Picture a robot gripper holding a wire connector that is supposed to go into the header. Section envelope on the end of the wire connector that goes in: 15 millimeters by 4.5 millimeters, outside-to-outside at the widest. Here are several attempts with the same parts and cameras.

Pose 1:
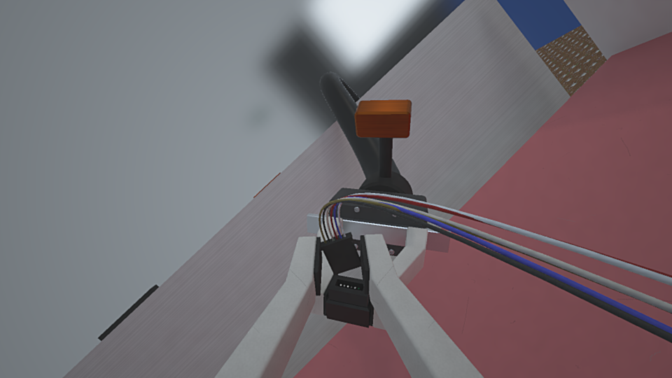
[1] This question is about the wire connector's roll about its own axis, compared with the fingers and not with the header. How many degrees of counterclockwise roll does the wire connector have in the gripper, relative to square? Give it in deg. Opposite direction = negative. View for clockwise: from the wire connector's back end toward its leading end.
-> 0.6
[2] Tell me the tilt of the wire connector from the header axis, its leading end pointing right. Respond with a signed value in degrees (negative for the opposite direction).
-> 19.0
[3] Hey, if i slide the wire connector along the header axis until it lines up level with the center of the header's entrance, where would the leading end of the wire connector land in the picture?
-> x=348, y=287
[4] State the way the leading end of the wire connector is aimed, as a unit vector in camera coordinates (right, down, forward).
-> [0.36, 0.87, 0.33]

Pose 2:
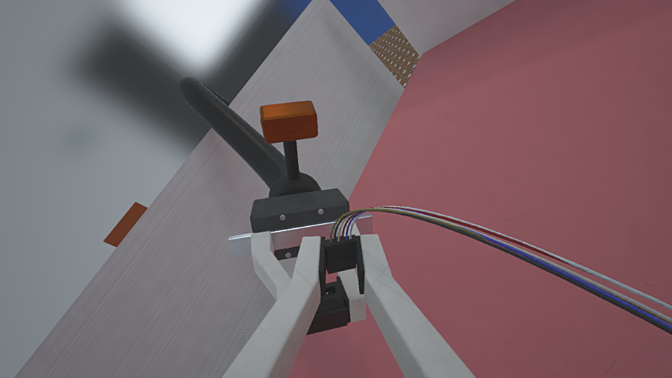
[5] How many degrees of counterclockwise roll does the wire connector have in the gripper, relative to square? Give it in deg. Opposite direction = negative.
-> 15.7
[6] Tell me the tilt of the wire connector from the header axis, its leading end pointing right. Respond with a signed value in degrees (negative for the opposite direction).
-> -0.9
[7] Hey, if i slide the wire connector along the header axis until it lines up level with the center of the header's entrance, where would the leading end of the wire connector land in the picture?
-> x=341, y=287
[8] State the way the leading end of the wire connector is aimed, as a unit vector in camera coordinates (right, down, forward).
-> [0.02, 0.90, 0.45]

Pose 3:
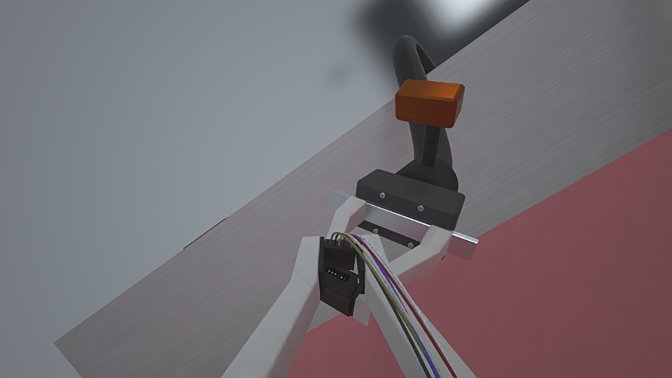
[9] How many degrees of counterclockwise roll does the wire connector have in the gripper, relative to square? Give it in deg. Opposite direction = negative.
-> -10.7
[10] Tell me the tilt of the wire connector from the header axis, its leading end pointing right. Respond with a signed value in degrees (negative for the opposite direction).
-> -1.7
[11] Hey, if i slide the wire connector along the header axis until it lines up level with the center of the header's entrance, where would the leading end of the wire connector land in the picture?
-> x=340, y=274
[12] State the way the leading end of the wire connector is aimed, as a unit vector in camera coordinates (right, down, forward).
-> [-0.02, 0.72, 0.69]

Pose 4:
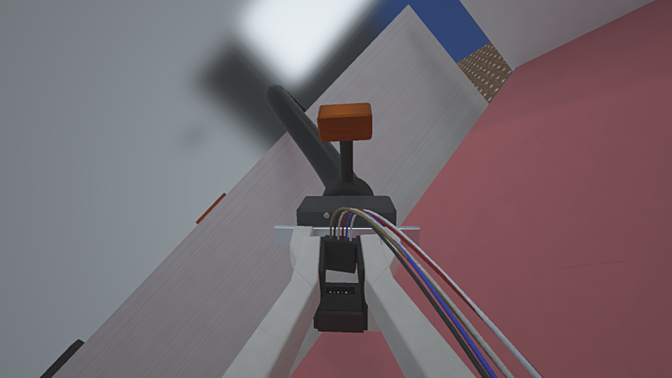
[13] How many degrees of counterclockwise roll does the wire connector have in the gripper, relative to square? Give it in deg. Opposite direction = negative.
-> -13.9
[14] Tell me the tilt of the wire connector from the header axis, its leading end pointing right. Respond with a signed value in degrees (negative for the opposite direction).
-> -0.4
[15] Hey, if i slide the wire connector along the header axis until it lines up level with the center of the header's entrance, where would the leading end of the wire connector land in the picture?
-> x=341, y=283
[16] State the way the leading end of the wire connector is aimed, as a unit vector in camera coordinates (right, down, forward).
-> [0.03, 0.92, 0.39]
